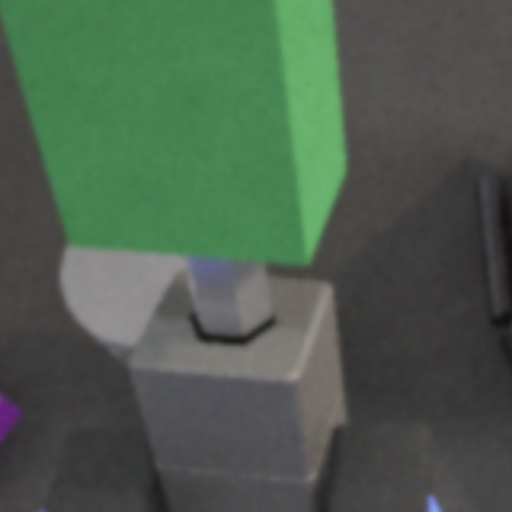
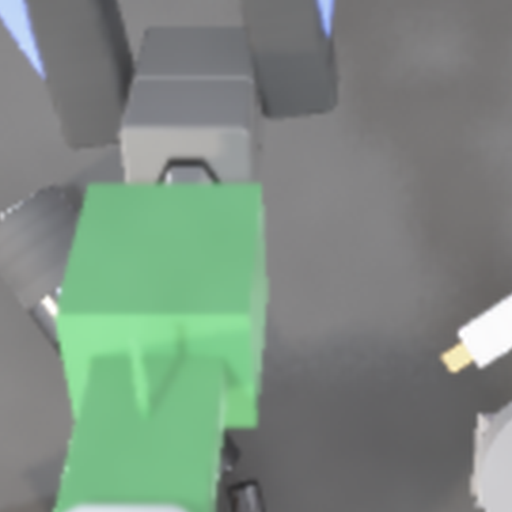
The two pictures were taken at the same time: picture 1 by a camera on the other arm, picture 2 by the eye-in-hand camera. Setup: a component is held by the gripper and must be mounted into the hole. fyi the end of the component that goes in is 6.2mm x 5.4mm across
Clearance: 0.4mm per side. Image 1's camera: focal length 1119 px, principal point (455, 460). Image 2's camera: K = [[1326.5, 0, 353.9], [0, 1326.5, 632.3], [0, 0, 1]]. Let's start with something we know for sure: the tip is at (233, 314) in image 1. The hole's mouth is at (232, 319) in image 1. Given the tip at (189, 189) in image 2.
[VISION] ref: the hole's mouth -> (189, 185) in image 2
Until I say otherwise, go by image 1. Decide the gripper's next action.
It's lined up and straight, so push it straight in.
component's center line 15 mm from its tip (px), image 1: (201, 139)
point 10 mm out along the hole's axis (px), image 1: (211, 207)
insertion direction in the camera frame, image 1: [0.01, 0.71, 0.71]
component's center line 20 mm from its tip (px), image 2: (171, 299)
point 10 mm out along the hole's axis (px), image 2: (180, 237)
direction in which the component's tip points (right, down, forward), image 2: [0.00, -0.75, 0.67]
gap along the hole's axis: 0.2 mm
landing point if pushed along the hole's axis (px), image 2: (189, 188)
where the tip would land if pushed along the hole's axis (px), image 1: (234, 316)

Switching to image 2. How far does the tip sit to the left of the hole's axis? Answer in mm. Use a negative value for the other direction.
-0.1

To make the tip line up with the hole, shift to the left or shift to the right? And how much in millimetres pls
left, 0.1 mm
